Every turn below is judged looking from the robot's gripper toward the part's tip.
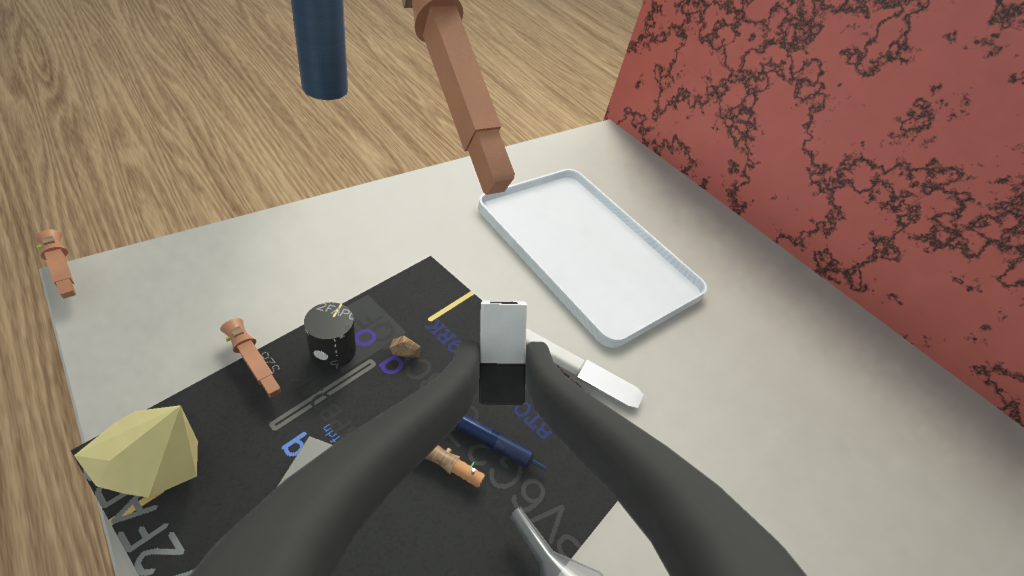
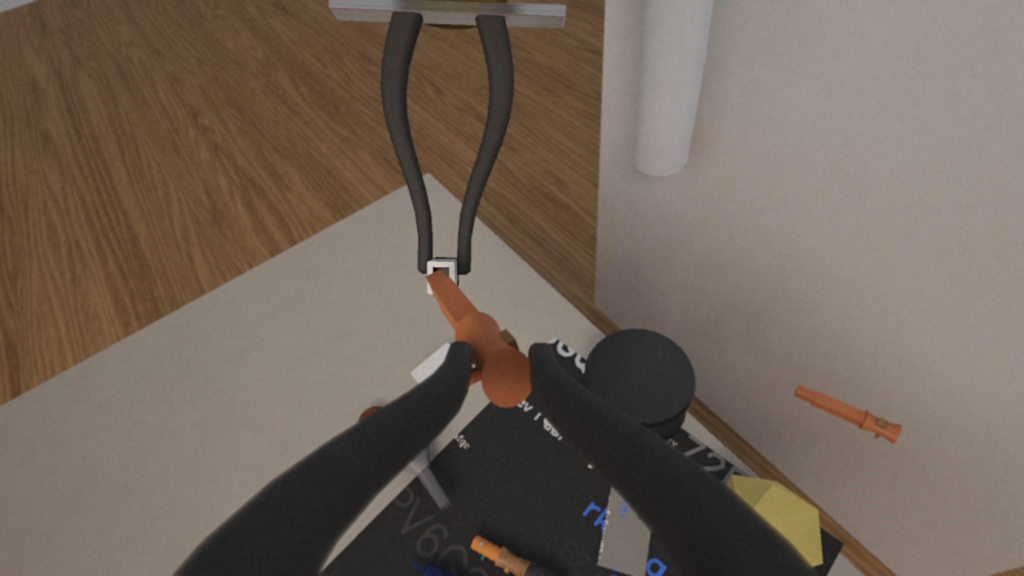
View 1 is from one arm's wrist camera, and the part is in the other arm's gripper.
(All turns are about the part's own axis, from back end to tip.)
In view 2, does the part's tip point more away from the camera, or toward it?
away

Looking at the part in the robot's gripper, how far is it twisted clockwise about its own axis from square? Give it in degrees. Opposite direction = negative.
-20
